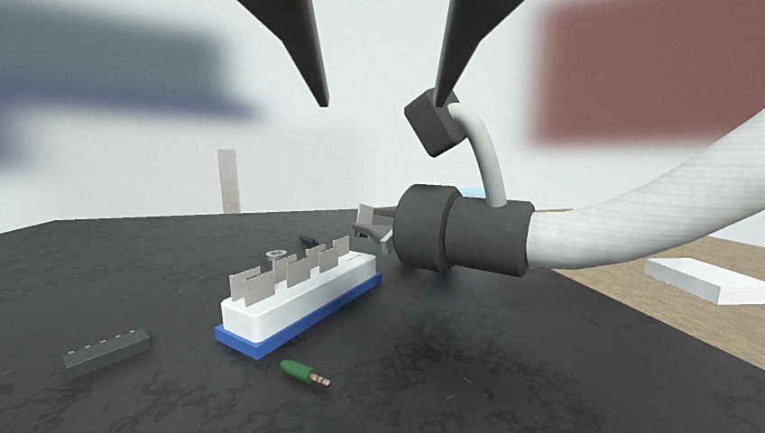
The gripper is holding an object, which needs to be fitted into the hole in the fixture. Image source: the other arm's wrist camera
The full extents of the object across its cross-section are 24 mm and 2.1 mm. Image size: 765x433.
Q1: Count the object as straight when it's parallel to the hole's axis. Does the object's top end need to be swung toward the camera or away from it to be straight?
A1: The top end needs to be swung toward the camera.

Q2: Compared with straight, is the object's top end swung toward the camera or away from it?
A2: The top end is swung away from the camera.

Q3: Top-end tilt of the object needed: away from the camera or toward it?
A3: The top end needs tilting 14.0° toward the camera.

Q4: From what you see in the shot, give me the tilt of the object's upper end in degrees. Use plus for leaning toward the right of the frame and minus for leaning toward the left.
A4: 9.2°

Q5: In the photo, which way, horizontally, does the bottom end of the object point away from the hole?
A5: Left

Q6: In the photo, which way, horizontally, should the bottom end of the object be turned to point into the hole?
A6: Right

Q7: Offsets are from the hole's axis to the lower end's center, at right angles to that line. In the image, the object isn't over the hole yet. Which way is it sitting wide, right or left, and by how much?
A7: Right, 9.3 mm

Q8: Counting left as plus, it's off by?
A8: -9.3 mm

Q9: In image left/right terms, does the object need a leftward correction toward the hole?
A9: Yes
